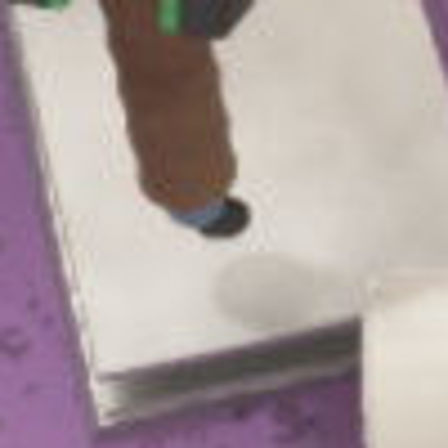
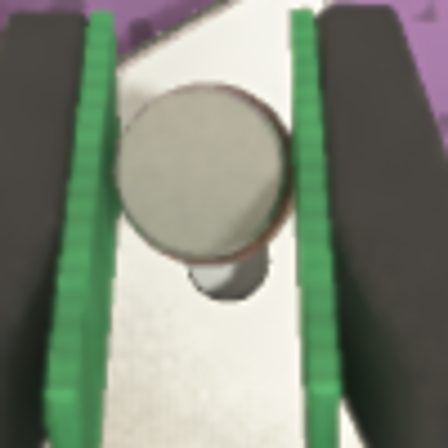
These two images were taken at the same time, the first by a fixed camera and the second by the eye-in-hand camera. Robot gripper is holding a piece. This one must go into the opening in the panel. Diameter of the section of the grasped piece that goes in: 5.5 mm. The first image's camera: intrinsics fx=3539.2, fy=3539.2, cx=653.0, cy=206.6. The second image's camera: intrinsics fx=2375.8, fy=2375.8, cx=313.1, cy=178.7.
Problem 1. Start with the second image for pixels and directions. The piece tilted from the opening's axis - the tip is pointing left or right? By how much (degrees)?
right, 1°
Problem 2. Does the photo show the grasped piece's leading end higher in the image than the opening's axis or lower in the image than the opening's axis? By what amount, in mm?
higher, 6.9 mm
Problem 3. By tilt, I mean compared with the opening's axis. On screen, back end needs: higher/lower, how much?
Lower, 6°
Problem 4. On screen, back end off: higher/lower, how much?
Higher, 6°
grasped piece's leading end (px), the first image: (194, 205)
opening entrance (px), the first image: (221, 217)
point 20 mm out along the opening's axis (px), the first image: (202, 83)
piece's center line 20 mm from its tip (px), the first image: (169, 82)
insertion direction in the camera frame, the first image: [0.00, 0.64, 0.77]
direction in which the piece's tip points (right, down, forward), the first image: [0.01, 0.56, 0.83]
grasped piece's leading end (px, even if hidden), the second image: (219, 178)
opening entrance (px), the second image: (228, 261)
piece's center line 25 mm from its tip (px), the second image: (211, 176)
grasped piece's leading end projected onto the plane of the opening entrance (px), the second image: (219, 165)
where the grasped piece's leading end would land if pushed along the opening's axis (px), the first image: (204, 271)
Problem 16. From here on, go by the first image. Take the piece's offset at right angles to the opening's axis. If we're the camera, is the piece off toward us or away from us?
toward us
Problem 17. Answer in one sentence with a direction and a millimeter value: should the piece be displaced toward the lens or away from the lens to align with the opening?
It should be displaced 6.5 mm away from the lens.
